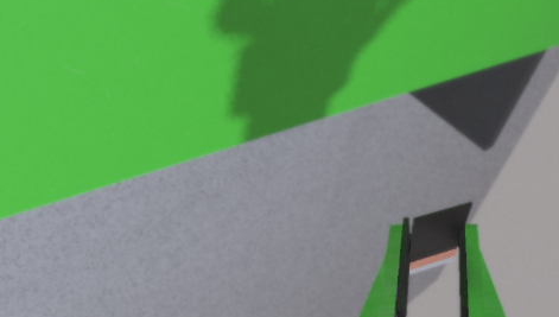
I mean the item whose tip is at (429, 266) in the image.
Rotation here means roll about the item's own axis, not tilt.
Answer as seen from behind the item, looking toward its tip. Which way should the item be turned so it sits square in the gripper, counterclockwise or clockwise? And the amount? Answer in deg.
Clockwise, 20 degrees
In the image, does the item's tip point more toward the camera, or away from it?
Away
